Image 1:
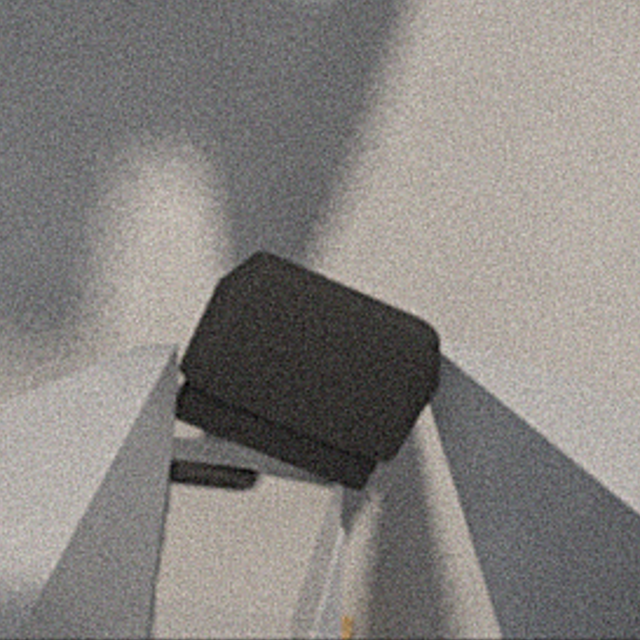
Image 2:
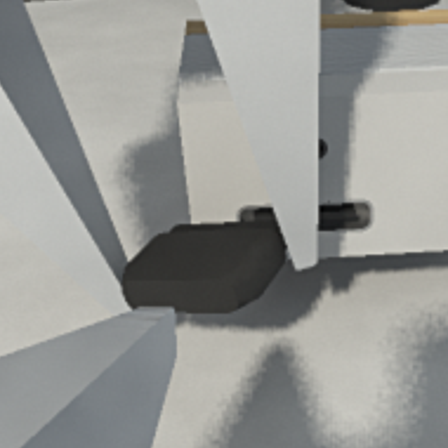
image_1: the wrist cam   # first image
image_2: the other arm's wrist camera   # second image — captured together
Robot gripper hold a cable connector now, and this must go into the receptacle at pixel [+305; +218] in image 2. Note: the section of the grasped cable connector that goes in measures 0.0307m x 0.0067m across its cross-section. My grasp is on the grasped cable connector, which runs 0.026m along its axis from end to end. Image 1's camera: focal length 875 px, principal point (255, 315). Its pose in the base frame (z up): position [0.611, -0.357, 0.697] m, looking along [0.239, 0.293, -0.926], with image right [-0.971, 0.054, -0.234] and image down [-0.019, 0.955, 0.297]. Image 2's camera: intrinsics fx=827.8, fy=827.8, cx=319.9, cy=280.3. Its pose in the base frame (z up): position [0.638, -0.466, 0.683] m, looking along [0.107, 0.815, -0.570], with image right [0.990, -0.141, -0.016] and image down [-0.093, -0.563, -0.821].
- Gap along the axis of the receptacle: 6.5 mm
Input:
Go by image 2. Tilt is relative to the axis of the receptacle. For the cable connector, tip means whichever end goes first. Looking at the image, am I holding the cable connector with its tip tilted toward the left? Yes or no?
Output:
No
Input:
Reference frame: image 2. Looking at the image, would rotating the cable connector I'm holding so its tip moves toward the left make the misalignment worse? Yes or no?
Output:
No
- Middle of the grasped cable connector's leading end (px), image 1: (268, 445)
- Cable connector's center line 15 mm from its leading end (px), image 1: (313, 362)
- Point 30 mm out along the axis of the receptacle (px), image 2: (315, 291)
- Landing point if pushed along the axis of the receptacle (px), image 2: (231, 220)
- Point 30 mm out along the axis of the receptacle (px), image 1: (151, 282)
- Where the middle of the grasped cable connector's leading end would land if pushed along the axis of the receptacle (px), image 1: (268, 484)
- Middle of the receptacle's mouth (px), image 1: (158, 469)
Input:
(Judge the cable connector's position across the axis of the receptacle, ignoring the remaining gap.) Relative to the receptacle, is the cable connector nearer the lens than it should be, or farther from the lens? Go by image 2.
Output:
Nearer
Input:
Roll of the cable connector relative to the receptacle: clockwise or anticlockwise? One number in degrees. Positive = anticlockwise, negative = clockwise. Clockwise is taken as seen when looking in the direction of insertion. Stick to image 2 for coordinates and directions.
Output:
13.5
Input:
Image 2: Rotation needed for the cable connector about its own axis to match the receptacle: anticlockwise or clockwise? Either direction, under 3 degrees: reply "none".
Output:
Clockwise
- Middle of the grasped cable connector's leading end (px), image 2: (231, 234)
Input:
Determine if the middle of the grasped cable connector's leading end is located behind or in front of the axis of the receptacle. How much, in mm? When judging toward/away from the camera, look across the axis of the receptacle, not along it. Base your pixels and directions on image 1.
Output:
5.9 mm in front
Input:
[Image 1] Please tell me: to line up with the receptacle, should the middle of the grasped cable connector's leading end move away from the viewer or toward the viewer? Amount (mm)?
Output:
5.9 mm away
